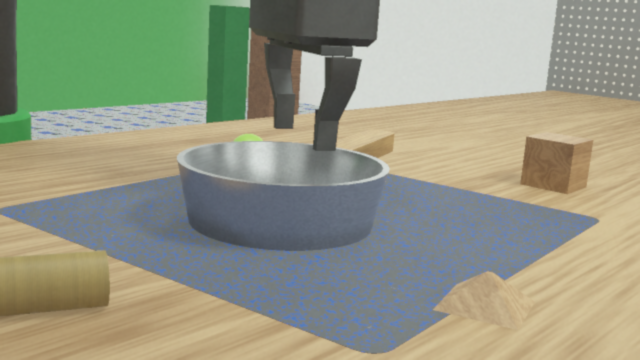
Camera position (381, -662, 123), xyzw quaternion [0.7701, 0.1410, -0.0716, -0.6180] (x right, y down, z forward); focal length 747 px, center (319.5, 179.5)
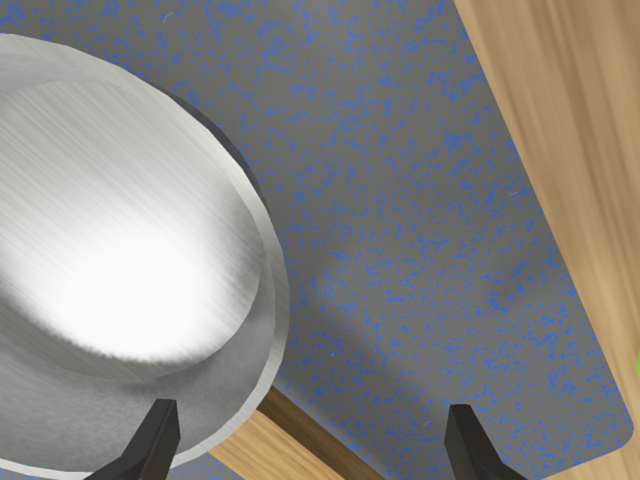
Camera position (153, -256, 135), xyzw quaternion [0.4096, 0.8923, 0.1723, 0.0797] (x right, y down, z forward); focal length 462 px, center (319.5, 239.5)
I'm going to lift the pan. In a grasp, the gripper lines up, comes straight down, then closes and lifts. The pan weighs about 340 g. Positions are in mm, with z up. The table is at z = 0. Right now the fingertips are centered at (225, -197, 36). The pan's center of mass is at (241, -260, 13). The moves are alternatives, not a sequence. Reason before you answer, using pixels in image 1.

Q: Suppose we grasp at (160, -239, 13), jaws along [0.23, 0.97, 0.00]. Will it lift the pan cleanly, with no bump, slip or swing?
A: Open fingertips: (142, 181) and (218, 164)
Their height above the table: 13 mm
Way in: clear.
Between the pads: nothing. They close 18 mm to the side of it.
Answer: No.

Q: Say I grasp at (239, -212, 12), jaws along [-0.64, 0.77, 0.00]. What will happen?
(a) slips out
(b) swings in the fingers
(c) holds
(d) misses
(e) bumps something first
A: Open fingertips: (293, 168) and (333, 194)
Their height above the table: 12 mm
Way in: clear.
The fingers overlap it by 24 mm from their tips.
Width at the pads: 21 mm
Once gripped, the pads press on it about 5° from head-on.
Weight: about 340 g
Center of mass: (290, 196), 47 mm horizontally from the middle of where it's gripped
That's more twist than the pads can resist.
Answer: b
